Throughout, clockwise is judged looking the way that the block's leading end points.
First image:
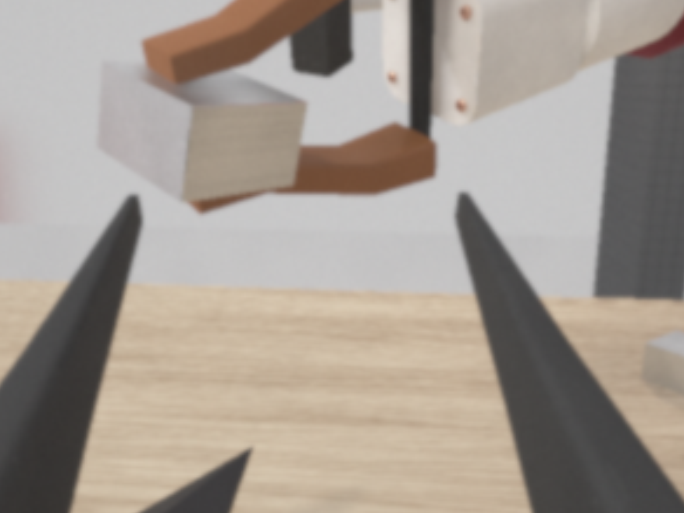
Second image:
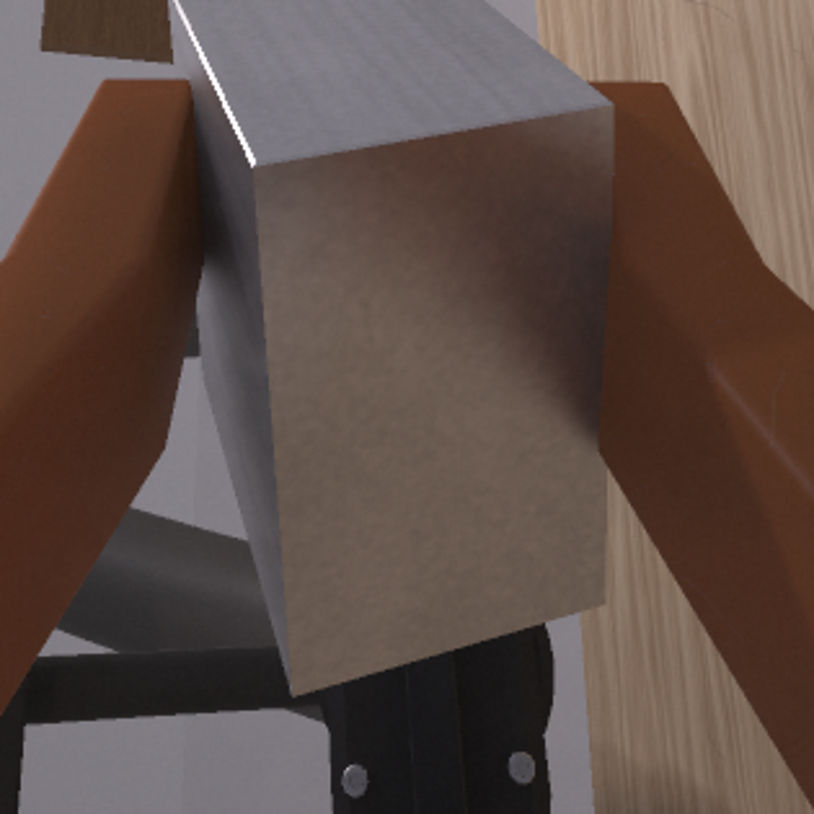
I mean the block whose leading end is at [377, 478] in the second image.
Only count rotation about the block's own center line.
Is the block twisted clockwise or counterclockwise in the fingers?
counterclockwise
